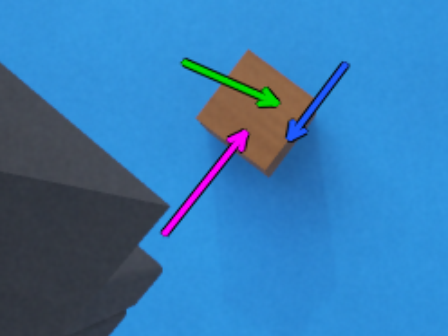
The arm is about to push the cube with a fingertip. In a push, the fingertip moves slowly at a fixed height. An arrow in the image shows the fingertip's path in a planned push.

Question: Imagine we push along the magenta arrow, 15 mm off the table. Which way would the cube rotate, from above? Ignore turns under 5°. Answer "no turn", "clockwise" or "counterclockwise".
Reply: no turn
